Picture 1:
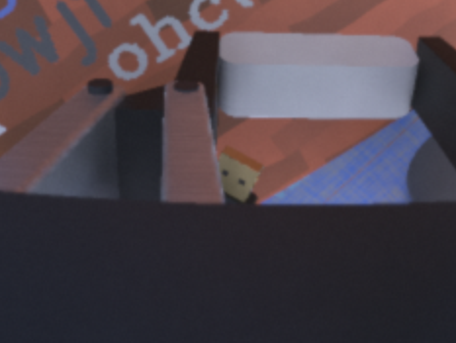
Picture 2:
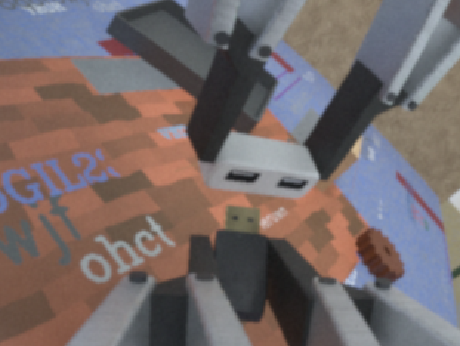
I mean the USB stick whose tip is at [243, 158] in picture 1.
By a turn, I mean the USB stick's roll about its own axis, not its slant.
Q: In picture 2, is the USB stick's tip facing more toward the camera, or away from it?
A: Away
